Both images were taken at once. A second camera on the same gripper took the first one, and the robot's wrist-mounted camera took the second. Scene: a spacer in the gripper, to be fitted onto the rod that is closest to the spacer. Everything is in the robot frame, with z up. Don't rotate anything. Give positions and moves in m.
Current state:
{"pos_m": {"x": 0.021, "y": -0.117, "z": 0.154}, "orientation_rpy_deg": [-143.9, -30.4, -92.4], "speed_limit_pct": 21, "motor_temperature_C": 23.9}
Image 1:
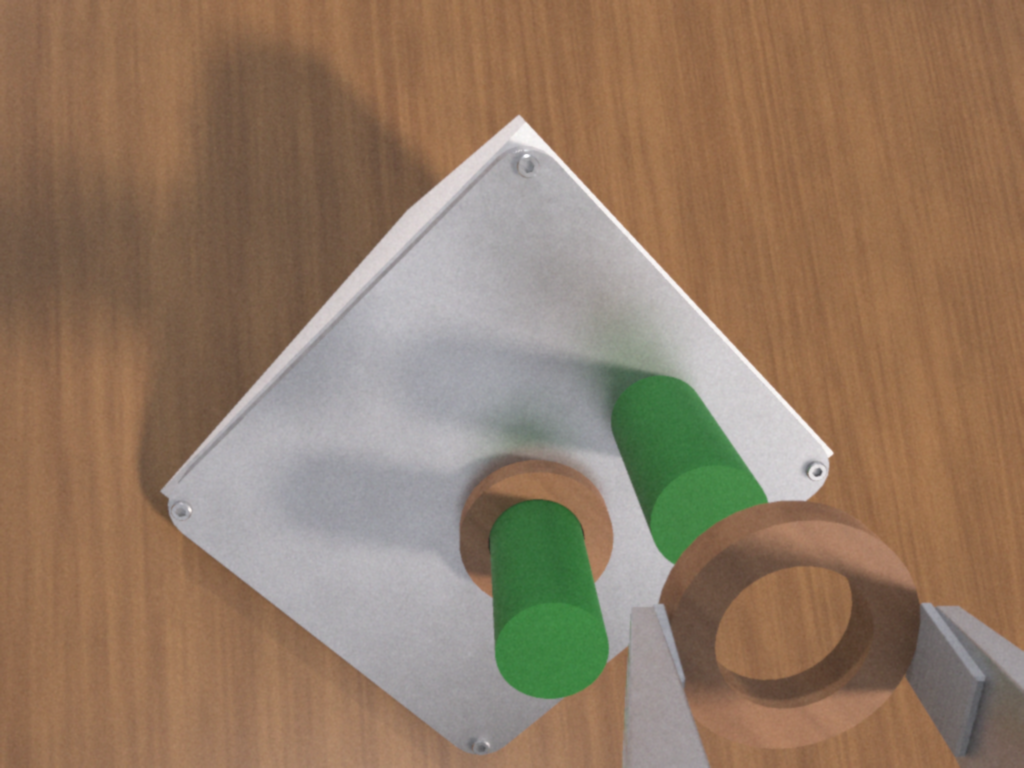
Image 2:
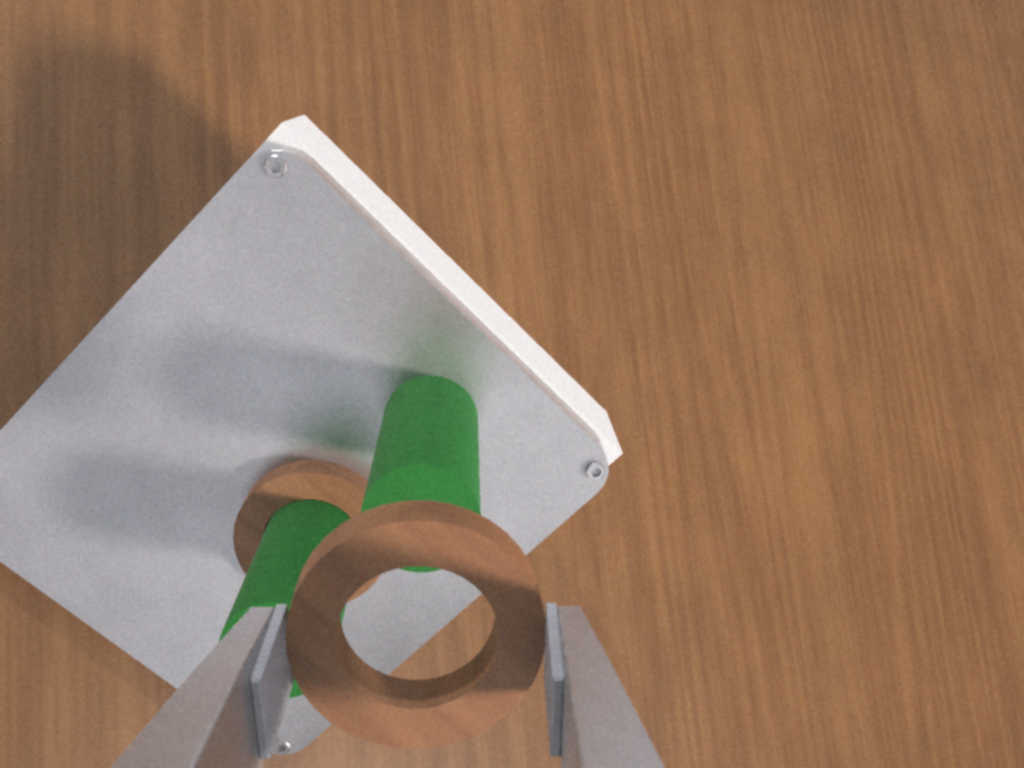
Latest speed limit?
21%

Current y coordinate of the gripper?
-0.117 m

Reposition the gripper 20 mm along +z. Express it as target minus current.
{"x": 0.000, "y": 0.000, "z": 0.020}
